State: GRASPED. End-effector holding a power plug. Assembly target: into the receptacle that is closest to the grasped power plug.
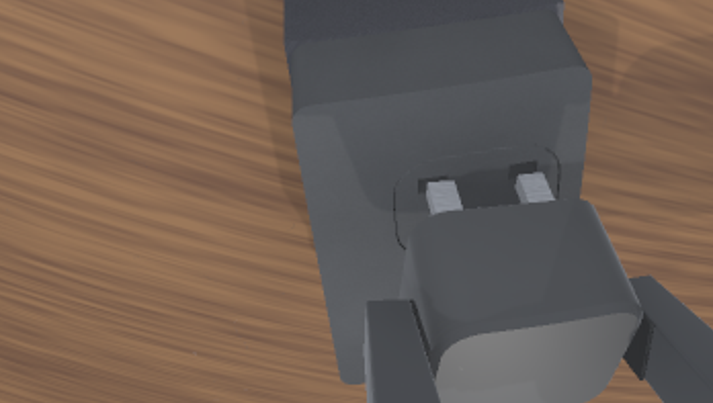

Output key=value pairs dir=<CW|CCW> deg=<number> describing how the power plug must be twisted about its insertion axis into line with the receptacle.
dir=CCW deg=8
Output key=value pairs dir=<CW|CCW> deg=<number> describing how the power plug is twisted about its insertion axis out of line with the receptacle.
dir=CW deg=8
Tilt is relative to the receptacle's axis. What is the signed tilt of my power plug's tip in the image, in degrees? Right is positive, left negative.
-2°
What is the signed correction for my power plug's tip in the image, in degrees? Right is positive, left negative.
2°
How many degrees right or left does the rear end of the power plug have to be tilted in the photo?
2° left.
